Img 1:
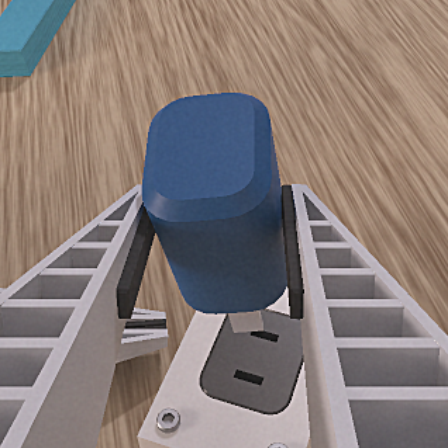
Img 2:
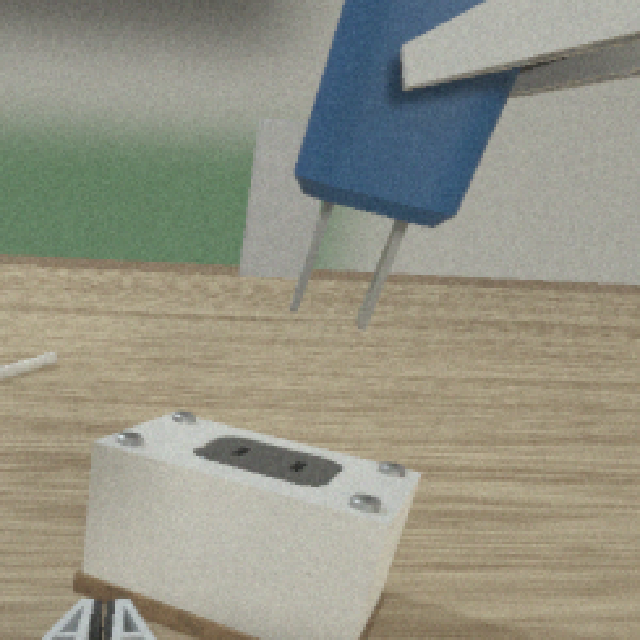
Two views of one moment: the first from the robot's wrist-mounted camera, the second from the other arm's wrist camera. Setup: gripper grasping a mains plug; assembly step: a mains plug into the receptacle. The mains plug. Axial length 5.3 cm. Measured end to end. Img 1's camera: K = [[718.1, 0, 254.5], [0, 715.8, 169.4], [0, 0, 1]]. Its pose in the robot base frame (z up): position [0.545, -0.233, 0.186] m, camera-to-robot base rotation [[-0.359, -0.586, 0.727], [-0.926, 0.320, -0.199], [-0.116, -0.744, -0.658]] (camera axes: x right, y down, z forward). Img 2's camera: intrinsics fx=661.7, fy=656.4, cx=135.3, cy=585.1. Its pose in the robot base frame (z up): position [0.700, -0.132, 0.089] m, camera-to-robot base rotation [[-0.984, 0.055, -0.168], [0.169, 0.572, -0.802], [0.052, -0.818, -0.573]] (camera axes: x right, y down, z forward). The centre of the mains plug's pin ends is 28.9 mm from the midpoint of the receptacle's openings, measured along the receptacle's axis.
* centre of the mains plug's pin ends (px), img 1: (248, 302)
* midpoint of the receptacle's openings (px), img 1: (256, 355)
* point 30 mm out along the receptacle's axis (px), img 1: (257, 282)
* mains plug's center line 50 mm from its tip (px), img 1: (207, 153)
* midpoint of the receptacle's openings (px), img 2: (269, 458)
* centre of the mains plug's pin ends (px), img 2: (326, 317)
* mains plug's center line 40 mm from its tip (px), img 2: (425, 47)
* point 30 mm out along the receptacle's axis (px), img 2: (302, 306)
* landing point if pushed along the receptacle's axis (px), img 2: (291, 465)
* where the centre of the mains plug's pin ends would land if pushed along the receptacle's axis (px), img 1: (249, 372)

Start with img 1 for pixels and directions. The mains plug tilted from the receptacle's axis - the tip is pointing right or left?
right

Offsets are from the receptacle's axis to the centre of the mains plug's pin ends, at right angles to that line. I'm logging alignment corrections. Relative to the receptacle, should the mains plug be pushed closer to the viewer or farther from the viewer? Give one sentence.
It should be pushed farther from the viewer.

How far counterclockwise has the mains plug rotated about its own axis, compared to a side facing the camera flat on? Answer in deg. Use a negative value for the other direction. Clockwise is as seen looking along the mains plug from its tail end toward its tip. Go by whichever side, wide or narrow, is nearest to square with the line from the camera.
-14

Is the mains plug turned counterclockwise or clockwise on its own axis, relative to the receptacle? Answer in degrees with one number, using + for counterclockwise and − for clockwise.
18

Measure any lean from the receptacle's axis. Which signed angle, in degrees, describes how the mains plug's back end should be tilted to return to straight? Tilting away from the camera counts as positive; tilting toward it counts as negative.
+7°

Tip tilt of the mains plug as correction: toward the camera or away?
As correction, the tip should be tilted 7° toward the camera.
